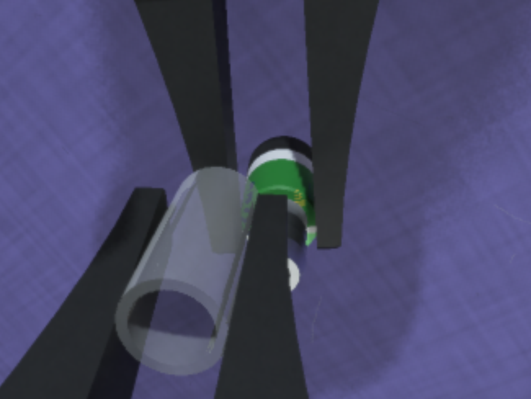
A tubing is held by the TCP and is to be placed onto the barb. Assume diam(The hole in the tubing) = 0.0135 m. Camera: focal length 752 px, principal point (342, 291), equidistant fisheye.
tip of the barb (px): (274, 275)
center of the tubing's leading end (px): (219, 207)
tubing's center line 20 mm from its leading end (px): (198, 258)
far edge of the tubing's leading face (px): (214, 245)
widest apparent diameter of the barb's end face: 49 px
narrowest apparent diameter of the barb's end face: 41 px
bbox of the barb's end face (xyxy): [250, 254, 299, 295]
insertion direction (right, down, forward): [-0.03, -0.57, 0.82]
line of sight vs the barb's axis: 34°
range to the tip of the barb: 15.6 cm
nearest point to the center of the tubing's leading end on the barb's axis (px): (274, 282)
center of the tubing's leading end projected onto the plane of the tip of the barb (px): (220, 200)
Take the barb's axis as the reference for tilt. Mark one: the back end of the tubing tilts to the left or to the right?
left
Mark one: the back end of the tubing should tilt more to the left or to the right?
right
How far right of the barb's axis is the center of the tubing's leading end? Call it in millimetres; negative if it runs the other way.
-13
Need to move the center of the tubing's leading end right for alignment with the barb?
yes
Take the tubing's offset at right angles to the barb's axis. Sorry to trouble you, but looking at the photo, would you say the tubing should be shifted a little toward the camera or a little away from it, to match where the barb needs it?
away
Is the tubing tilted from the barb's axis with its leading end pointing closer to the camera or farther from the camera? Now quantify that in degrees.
2° farther
